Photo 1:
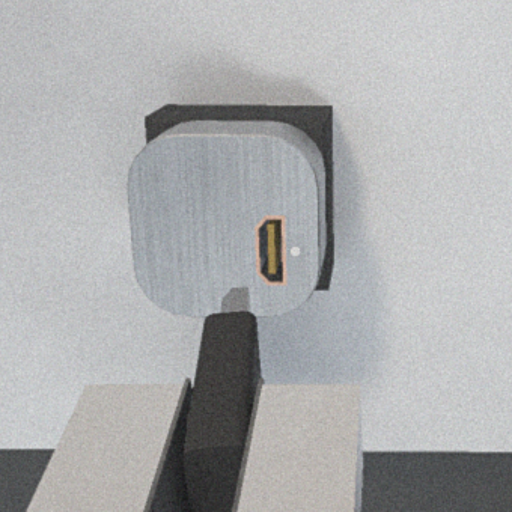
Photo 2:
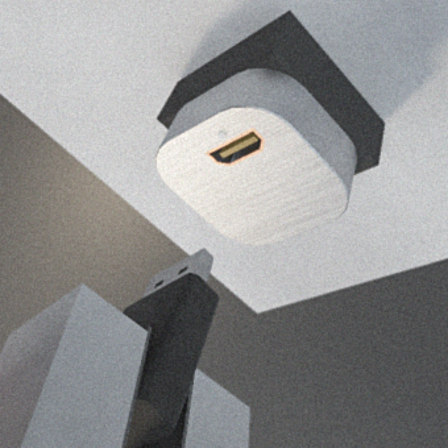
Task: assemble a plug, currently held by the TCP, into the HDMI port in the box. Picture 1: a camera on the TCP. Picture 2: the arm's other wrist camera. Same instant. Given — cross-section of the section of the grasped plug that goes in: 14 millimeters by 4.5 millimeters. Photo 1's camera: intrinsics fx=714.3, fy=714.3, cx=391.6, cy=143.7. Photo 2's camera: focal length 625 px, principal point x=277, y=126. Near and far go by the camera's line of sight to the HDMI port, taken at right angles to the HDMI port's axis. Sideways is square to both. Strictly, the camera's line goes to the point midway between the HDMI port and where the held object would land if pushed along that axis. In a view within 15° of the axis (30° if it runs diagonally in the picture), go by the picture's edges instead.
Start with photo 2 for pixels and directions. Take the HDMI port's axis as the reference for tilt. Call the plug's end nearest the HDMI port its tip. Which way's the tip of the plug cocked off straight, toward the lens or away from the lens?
Away
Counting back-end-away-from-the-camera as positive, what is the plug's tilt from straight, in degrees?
-14 degrees
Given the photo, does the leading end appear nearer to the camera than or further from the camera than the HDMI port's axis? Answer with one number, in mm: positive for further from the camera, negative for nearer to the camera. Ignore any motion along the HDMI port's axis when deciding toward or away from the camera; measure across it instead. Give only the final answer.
0.8
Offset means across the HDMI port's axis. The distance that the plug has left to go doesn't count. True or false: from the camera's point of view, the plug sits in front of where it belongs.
False
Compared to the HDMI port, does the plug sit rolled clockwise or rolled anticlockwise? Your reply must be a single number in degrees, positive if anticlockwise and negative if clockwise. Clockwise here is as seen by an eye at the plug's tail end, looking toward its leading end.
1
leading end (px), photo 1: x=238, y=320
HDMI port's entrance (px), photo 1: x=270, y=250
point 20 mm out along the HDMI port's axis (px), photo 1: x=253, y=290
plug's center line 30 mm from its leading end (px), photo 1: x=223, y=467
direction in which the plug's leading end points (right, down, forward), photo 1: [-0.13, -0.42, 0.90]
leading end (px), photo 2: x=185, y=269
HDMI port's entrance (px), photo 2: x=237, y=149
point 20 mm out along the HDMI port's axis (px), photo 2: x=210, y=214
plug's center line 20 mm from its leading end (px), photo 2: x=150, y=351
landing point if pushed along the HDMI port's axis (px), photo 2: x=234, y=151
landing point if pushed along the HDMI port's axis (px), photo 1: x=270, y=246
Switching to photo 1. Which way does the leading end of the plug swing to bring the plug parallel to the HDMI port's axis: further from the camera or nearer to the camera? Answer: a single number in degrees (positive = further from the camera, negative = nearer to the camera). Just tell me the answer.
8
